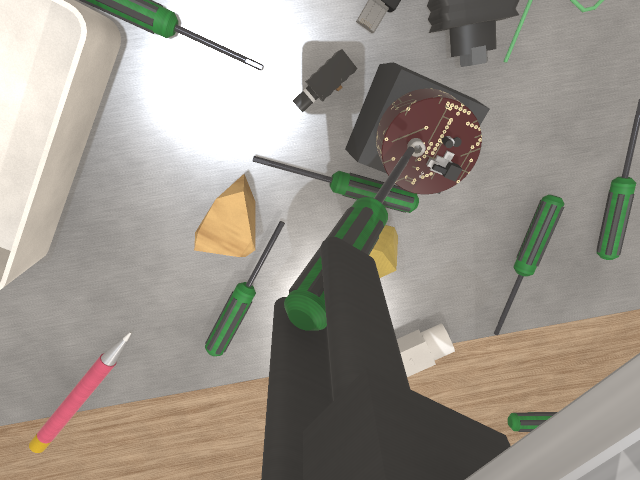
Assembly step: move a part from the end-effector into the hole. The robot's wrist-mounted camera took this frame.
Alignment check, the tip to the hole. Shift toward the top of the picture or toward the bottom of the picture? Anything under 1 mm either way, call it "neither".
down
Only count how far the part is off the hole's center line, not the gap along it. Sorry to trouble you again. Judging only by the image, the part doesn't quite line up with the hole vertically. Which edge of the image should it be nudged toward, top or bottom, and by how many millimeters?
Bottom, 2 mm
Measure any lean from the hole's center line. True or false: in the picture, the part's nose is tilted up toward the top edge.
True
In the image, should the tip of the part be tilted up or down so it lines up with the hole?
down
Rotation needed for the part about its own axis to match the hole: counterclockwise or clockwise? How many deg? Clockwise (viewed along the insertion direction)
Can't tell exactly from this view: probably between 5° clockwise and 26° counterclockwise. I'd look again from closer, or from another side.
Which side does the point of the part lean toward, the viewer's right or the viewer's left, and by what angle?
The viewer's right, 27°
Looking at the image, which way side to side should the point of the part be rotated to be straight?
Left
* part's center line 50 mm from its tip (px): (373, 207)
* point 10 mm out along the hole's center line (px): (422, 156)
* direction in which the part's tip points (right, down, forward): [0.43, -0.58, 0.69]
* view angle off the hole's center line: 23°
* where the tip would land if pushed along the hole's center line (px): (408, 145)
